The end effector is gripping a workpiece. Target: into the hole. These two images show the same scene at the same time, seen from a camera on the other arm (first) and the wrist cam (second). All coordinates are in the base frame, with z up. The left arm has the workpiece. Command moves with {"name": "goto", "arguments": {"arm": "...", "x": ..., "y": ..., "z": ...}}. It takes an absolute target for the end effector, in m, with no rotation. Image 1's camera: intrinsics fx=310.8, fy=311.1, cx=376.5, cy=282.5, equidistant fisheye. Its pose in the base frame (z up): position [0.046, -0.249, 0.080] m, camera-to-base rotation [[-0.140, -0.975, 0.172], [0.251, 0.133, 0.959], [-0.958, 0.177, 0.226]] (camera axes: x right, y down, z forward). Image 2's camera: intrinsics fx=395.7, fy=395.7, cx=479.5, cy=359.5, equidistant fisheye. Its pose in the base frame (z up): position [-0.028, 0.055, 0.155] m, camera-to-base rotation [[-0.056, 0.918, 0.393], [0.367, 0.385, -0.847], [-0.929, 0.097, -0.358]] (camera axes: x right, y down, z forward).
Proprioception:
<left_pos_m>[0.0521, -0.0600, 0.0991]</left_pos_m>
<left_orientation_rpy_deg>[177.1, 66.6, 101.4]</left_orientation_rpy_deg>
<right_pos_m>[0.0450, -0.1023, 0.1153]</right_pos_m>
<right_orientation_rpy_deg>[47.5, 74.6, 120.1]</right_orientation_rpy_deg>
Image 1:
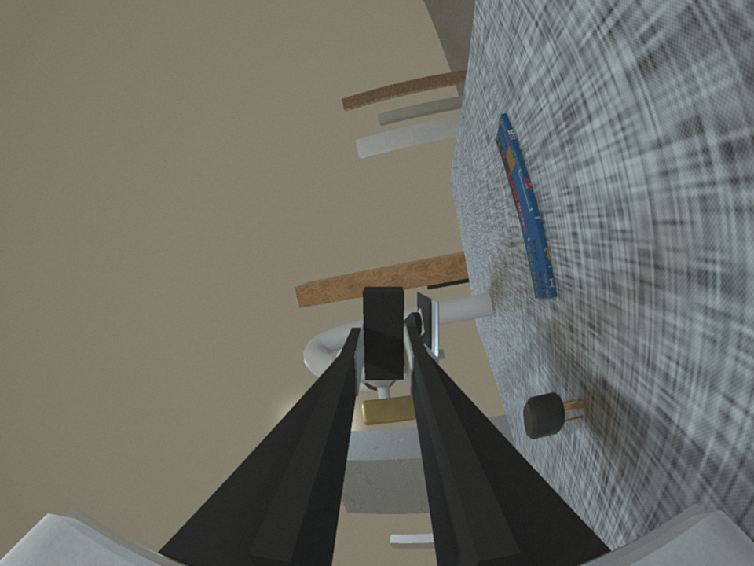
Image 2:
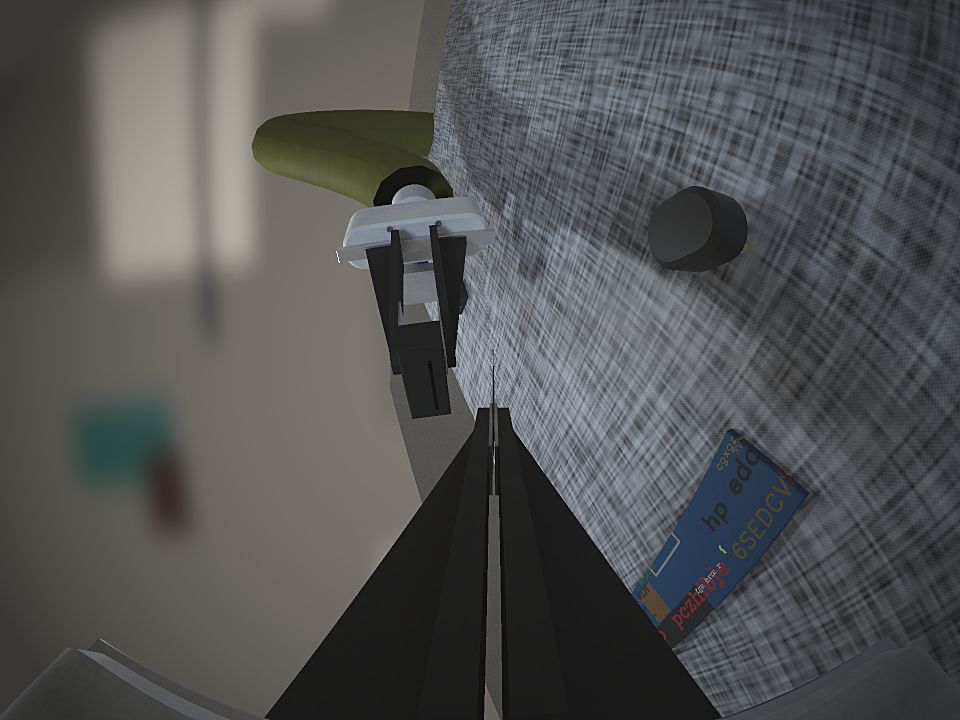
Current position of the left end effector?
[0.0521, -0.0600, 0.0991]

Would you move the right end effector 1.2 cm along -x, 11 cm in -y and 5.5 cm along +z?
{"name": "goto", "arguments": {"arm": "right", "x": 0.0330, "y": -0.2123, "z": 0.1703}}

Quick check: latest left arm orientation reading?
[177.1, 66.6, 101.4]
